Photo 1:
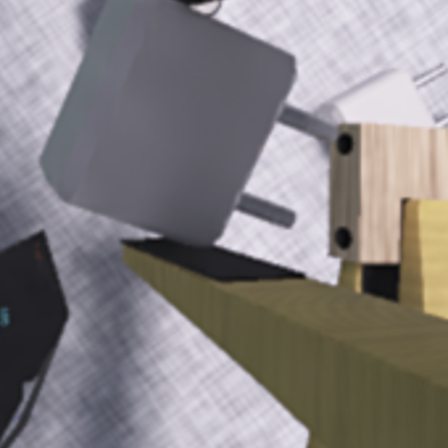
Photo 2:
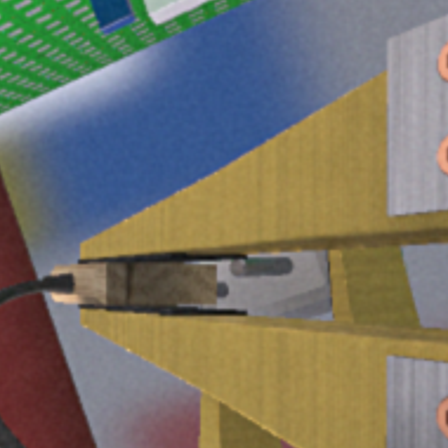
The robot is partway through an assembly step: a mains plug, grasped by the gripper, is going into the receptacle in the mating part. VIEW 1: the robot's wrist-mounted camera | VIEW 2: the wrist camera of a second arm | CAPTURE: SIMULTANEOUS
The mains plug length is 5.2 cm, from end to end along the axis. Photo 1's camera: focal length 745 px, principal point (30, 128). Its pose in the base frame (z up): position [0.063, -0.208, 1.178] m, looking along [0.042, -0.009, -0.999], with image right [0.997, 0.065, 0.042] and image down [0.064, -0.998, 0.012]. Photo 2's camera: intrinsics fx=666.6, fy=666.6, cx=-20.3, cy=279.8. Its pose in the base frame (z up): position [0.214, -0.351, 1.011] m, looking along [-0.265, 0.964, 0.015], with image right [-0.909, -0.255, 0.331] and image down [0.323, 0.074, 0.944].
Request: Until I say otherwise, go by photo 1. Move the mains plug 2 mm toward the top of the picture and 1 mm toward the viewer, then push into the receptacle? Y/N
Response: No. That move goes the wrong way. Swing the mains plug's rear end 16 degrees toward the bottom of the picture and 3 degrees toward the viewer, pivoting on its leading end. Turn it 18 degrees anticlockwise, as seen from its rear end. Move the mains plug 2 mm toward the bottom of the picture and 1 mm toward the viewer. Then guide it straight in.
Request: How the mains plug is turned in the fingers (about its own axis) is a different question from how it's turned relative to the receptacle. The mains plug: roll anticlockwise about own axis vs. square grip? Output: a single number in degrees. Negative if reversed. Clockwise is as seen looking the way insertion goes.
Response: -14
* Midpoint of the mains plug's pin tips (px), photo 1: (311, 177)
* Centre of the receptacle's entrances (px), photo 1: (344, 190)
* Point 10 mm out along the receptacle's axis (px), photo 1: (305, 189)
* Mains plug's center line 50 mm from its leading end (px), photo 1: (93, 90)
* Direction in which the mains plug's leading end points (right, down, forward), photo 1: [0.89, 0.33, 0.30]
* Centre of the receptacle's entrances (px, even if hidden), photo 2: (180, 284)
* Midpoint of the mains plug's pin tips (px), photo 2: (204, 281)
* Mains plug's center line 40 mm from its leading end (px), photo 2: (307, 275)
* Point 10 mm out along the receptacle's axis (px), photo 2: (219, 284)
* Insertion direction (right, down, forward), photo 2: [-0.97, -0.01, -0.26]
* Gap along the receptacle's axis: 8 mm
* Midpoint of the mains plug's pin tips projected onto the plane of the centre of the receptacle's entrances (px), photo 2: (174, 280)
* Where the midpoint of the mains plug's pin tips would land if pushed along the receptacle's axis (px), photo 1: (341, 178)
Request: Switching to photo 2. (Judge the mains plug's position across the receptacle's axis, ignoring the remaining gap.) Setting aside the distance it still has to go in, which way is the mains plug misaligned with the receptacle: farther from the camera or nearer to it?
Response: Farther
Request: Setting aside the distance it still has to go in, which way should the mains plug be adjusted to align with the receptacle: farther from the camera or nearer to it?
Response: Nearer
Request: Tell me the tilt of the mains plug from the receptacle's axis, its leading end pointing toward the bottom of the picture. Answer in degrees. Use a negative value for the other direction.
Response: 3
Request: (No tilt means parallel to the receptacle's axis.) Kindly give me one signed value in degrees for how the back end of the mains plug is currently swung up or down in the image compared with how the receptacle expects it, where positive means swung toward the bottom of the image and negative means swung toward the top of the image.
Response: -3°
